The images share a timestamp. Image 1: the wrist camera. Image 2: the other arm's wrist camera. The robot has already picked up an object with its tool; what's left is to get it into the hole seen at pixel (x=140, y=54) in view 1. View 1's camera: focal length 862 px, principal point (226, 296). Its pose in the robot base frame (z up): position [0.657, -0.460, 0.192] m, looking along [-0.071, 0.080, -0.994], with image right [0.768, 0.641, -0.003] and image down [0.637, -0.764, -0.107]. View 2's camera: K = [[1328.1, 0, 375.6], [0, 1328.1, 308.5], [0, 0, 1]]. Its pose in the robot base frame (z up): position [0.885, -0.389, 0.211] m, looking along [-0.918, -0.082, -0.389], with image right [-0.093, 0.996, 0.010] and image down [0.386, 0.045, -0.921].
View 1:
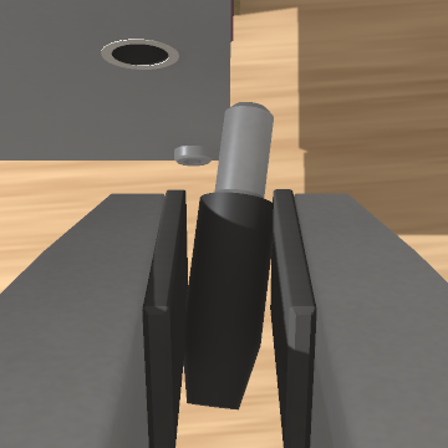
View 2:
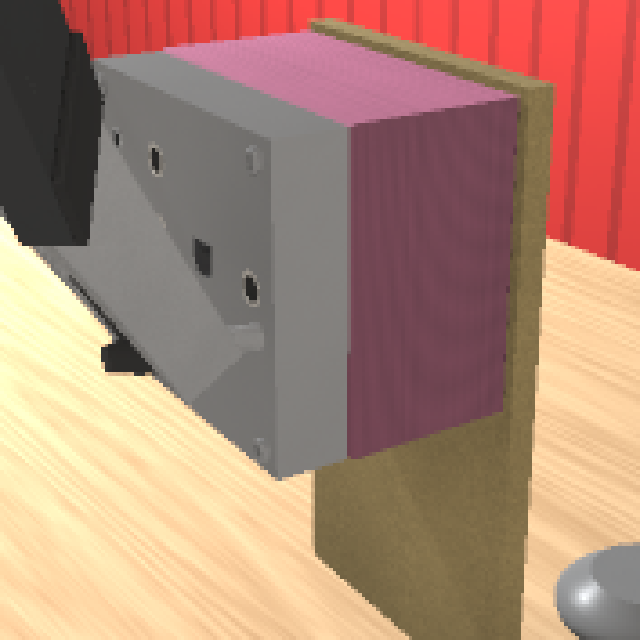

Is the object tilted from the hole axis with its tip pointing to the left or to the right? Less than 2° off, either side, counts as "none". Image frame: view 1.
Right
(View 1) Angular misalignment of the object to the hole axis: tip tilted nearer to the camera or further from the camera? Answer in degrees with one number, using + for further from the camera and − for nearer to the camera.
2
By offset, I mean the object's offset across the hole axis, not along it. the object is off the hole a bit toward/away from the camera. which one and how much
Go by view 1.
away, 5.1 mm
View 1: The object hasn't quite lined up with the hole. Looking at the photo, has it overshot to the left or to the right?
It has overshot to the right.
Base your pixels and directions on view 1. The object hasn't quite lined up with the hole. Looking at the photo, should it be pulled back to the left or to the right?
It should be pulled back to the left.
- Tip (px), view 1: (250, 108)
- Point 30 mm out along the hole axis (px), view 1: (137, 338)
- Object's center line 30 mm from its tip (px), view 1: (216, 376)
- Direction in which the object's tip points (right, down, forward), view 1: [0.12, -0.98, 0.15]
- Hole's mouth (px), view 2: (251, 288)
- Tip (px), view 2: (263, 335)
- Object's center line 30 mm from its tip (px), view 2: (121, 357)
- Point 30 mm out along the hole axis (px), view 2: (120, 319)
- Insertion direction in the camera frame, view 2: [0.82, -0.21, 0.52]
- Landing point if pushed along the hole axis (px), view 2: (279, 331)
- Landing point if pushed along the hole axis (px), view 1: (250, 73)
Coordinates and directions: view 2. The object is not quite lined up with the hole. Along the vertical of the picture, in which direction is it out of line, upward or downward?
Downward
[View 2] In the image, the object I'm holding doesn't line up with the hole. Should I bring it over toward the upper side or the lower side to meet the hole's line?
upper
